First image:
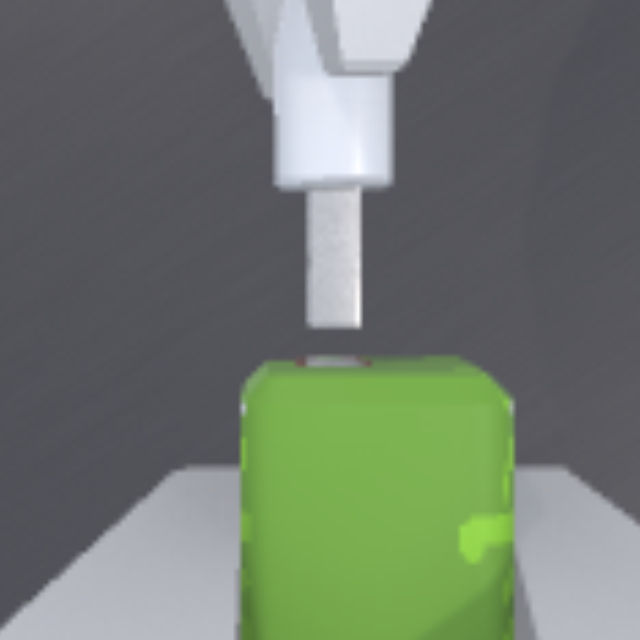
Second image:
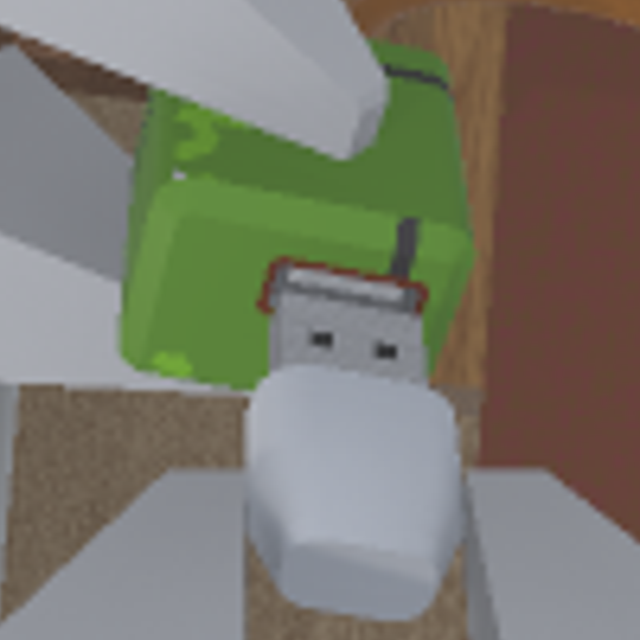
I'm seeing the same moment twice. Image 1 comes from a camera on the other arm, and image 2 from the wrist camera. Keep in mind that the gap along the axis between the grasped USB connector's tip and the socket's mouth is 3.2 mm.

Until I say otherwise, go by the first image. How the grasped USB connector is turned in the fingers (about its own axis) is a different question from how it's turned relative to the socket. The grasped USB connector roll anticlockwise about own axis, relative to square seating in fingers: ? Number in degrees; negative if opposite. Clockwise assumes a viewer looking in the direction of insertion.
-13.7
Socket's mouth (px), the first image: x=333, y=362
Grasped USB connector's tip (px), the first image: x=333, y=325
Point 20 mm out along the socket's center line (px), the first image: x=331, y=132
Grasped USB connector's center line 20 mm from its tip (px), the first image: x=331, y=94
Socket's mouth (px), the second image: x=343, y=298
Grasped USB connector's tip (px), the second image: x=344, y=323
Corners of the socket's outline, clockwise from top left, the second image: x=279, y=263, x=421, y=290, x=405, y=333, x=265, y=307
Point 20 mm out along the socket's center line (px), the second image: x=352, y=458
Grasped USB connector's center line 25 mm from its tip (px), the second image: x=355, y=534
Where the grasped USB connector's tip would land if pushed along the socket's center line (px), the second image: x=343, y=299
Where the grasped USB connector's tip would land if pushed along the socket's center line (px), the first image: x=333, y=362
